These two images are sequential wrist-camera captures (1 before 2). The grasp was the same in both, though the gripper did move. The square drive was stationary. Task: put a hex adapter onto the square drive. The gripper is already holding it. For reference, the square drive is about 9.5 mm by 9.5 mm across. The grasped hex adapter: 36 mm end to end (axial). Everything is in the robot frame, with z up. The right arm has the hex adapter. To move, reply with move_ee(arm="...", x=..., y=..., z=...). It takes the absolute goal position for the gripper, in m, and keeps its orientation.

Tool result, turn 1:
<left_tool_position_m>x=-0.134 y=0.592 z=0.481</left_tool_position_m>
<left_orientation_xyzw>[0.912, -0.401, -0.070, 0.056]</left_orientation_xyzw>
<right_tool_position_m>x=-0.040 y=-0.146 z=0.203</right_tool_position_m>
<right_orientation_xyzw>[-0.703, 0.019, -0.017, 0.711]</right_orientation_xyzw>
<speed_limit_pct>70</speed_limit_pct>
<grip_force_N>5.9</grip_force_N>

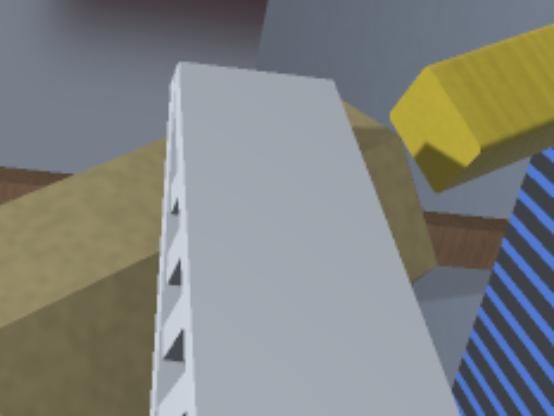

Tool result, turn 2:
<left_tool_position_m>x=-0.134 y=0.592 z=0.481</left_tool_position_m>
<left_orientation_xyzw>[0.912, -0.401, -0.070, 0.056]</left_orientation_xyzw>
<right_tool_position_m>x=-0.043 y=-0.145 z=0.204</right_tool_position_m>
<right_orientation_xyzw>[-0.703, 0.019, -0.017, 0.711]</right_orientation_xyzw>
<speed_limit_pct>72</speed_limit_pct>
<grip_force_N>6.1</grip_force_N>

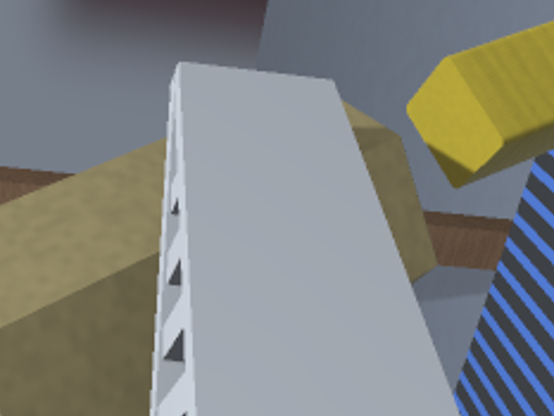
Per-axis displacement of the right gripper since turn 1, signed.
x=-0.003 y=0.001 z=0.001
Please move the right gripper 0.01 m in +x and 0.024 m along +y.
move_ee(arm="right", x=-0.033, y=-0.121, z=0.204)
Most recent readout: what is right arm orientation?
[-0.703, 0.019, -0.017, 0.711]
